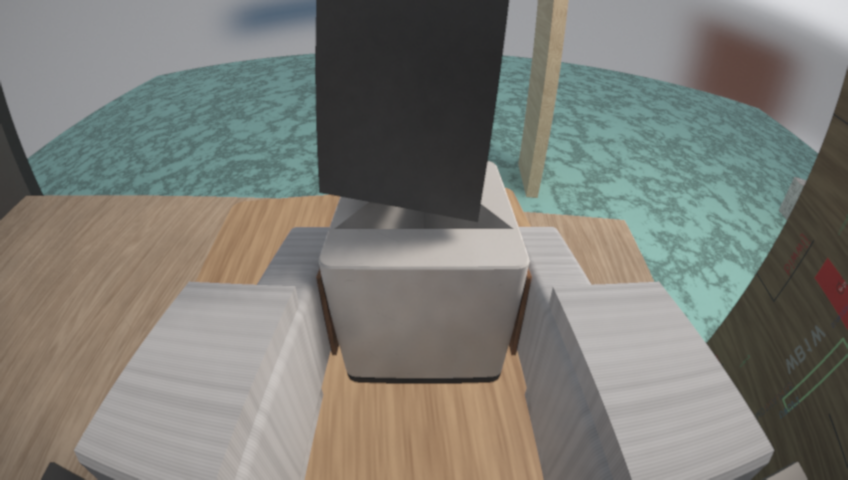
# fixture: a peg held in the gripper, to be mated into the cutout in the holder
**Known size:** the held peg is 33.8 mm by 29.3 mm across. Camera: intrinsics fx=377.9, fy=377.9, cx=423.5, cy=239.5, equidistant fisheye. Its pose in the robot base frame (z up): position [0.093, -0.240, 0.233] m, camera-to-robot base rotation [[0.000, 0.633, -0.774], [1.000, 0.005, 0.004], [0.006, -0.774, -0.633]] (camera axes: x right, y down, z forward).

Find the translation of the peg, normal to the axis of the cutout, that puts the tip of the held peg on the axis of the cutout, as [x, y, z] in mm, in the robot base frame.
[0.1, 3.5, 0.0]

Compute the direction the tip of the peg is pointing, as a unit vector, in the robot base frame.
[0.11, -0.07, -0.99]

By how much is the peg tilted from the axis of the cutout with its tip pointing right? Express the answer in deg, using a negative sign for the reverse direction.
-4

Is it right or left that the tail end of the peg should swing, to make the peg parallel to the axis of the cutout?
Left

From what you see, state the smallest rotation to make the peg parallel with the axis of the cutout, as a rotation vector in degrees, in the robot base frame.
[4, 4, 0]

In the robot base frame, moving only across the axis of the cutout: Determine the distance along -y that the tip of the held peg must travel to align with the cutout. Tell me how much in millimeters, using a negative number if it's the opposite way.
-4

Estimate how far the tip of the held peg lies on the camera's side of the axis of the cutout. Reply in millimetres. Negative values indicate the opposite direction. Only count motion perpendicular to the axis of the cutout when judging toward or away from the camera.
0

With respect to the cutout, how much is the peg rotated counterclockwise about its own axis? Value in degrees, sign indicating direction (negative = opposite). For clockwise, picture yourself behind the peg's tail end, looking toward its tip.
-14

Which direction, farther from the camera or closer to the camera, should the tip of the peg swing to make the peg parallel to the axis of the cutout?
Farther

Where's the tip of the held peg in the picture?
(408, 187)

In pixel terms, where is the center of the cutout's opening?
(423, 201)

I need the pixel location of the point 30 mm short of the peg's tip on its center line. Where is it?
(417, 49)

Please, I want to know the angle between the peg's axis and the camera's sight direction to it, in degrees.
65°

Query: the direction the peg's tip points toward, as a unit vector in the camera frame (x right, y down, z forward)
[-0.07, 0.84, 0.54]

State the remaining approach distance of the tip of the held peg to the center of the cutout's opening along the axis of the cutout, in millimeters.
4 mm

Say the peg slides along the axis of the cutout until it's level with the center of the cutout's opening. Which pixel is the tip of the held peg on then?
(408, 201)
